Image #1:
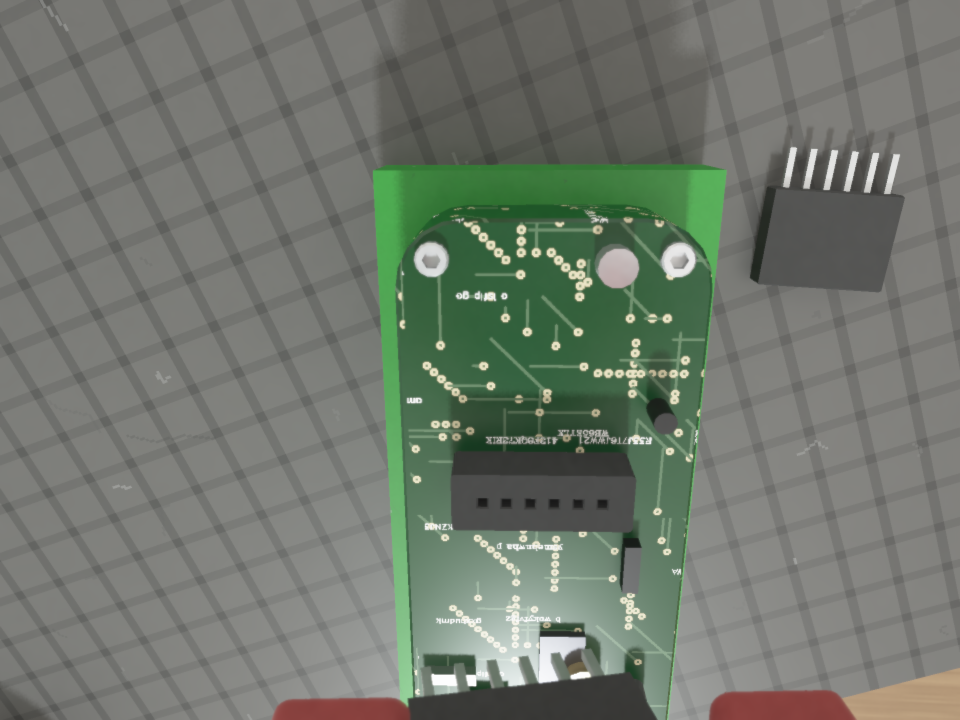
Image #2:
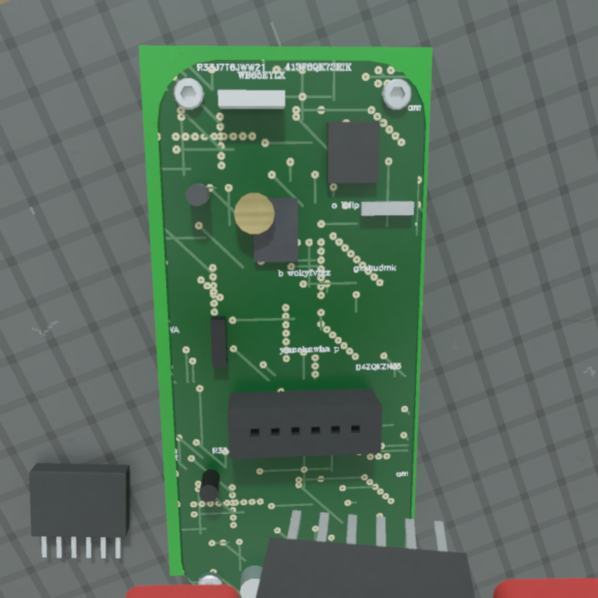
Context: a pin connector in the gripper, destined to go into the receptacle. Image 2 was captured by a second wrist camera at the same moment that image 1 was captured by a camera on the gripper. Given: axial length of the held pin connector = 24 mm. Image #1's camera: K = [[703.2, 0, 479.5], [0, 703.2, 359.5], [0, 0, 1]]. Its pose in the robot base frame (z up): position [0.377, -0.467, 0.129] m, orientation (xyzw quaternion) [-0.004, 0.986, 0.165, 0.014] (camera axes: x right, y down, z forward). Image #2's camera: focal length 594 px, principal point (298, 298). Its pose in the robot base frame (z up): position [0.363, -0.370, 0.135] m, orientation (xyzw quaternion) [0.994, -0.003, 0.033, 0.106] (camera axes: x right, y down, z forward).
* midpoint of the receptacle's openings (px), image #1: (542, 503)
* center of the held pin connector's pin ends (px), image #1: (507, 662)
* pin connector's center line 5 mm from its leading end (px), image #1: (517, 692)
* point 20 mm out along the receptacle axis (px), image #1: (551, 591)
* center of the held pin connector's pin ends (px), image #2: (366, 519)
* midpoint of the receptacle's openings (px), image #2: (305, 431)
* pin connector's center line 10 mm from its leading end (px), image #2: (365, 582)
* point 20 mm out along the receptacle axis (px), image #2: (316, 492)
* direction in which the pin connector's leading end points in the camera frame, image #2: [0.12, -0.34, 0.93]
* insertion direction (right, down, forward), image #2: [-0.07, -0.21, 0.98]
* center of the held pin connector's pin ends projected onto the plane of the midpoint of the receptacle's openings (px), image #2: (336, 421)
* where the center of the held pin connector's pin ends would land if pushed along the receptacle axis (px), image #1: (505, 514)
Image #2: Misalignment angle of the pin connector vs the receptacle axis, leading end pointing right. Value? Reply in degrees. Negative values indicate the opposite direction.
+12
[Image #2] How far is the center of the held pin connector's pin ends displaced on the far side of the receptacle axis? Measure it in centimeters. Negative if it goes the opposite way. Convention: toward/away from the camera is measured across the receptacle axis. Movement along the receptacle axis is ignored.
-0.06
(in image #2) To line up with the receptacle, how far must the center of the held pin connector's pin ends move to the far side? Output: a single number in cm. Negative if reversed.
+0.06
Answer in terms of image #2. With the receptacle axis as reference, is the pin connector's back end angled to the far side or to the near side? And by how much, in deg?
far side, 5 degrees
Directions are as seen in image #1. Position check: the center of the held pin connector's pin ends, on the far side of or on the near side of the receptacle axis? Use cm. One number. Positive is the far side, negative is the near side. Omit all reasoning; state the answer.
+0.14
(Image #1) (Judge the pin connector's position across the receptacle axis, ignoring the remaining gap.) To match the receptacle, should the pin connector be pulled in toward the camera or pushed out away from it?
Pulled in
